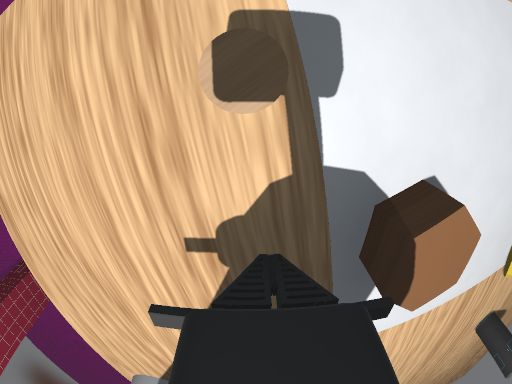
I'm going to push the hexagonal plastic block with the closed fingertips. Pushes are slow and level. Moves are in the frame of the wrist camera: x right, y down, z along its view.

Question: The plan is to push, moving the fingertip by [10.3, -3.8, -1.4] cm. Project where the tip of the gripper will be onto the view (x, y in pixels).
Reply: [429, 194]

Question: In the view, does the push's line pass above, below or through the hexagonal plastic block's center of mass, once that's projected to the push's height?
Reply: Above it

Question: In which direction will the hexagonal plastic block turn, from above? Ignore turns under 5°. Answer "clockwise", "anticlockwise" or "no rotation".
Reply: clockwise
